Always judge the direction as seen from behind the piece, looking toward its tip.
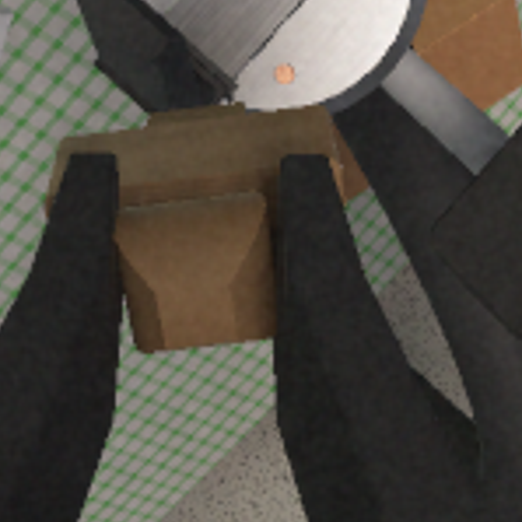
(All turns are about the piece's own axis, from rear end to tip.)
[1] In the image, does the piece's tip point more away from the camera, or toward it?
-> Away
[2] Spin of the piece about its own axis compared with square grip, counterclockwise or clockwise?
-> Counterclockwise
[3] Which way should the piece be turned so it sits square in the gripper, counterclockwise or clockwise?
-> Clockwise
